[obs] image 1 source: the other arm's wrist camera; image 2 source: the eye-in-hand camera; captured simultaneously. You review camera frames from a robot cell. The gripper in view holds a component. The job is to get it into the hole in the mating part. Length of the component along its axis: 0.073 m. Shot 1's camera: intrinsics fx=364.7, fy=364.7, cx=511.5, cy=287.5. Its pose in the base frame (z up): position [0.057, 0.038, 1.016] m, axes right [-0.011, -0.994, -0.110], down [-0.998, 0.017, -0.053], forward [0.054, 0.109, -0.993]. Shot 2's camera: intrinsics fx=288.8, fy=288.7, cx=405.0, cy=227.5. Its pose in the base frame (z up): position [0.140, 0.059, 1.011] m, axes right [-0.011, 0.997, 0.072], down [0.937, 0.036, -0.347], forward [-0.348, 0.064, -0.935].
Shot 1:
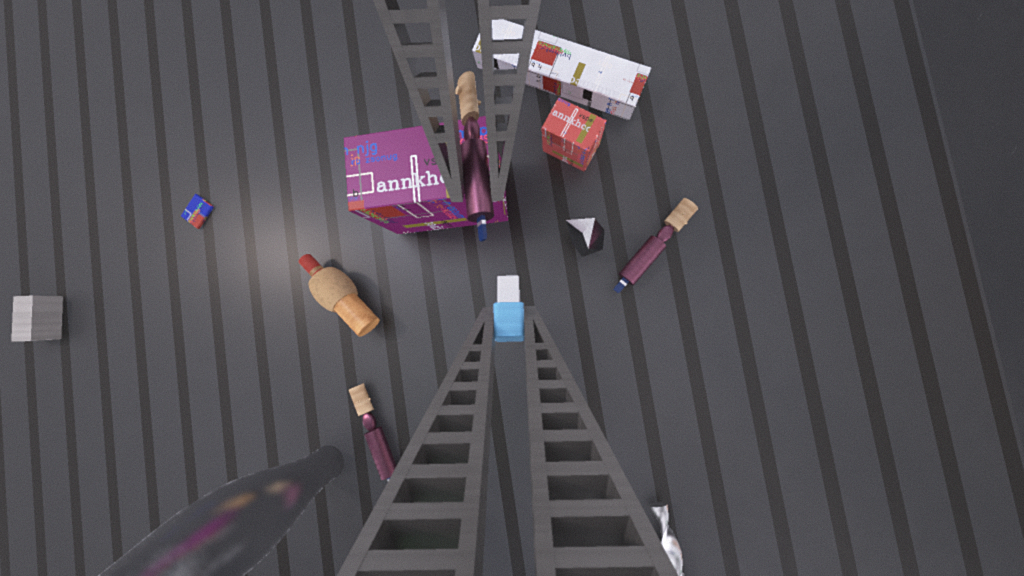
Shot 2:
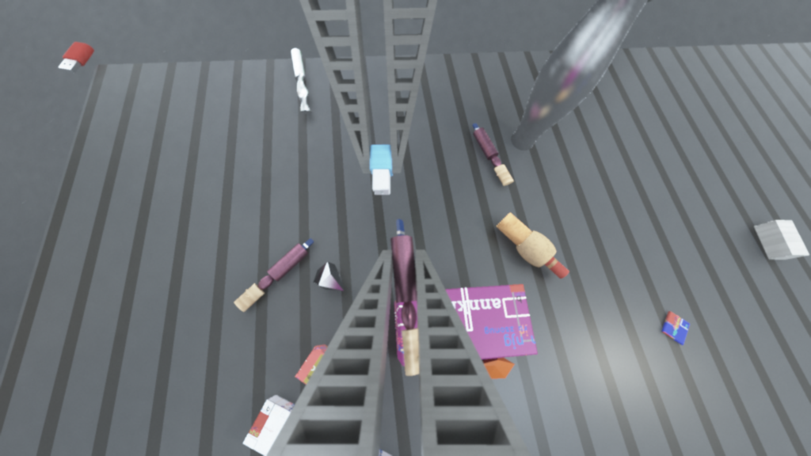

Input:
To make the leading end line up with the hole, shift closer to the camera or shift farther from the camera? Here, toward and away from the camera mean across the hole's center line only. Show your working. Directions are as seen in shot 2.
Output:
Shot 2: leading end at (399,219), hole at (381,192)
Shot 1: leading end at (483,240), hole at (508,279)
Let g be the gap along the axis, d the offset away from shot 2's camera, and s the offset to the right in shot 2
s ≈ 9.5 mm
In shot 2 it looks 13.9 mm out along the axis: 0.97 g + 0.26 d - 0.01 s = 13.9
In shot 1 it looks 16.0 mm out along the axis: 0.96 g - 0.29 d - 0.03 s = 16.0
Solving: g = 15.6 mm, d = -4.4 mm
Answer: farther
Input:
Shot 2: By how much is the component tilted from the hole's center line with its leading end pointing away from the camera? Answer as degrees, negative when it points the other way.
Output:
7
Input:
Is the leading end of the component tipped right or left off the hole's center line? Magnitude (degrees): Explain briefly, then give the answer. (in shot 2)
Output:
Leading end at (399,219)
50 mm back along its center line: (409,320)
If it were straight, that would be at (400,319)
The difference has a component of 8.7 px right
At about 2.07 px/mm, that's 8.7 / 2.07 = 4.2 mm
Its back end leans asin(4.2 / 50) = 5° that way, so its leading end points left
Answer: left, 5 deg
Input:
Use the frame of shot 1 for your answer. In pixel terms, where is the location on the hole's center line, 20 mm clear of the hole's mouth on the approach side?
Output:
(507,233)
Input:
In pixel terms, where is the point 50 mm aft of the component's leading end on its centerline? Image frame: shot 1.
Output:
(471,127)
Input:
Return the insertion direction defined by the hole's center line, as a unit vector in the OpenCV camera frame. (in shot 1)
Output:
[0.02, 0.96, -0.27]
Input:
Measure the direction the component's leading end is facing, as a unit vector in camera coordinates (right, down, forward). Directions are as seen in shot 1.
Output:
[0.12, 0.98, -0.16]
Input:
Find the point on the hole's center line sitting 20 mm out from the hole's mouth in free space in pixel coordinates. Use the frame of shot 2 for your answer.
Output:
(381,229)
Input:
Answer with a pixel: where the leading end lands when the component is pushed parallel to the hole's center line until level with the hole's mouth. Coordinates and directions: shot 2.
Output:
(399,190)
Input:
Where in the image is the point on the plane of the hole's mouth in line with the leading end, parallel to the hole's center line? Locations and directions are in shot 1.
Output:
(483,277)
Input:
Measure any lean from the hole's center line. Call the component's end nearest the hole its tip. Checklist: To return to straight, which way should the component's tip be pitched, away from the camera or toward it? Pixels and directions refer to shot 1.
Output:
The tip should be pitched 6° toward the camera.
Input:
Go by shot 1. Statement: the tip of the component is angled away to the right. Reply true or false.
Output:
true
